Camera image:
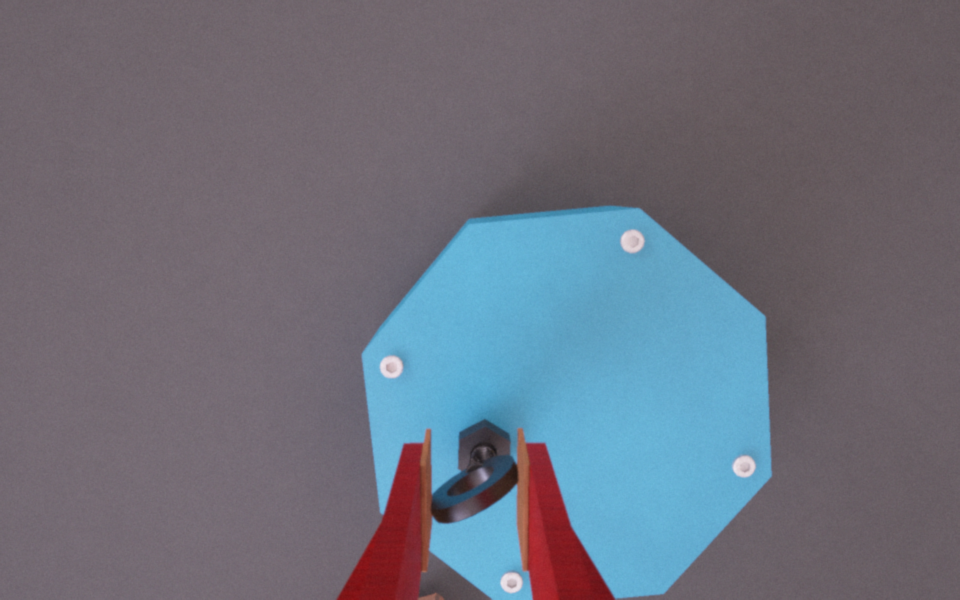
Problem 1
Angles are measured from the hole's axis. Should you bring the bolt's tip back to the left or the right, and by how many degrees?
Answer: The left, 7°

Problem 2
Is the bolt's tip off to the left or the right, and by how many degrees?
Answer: The right, 7°
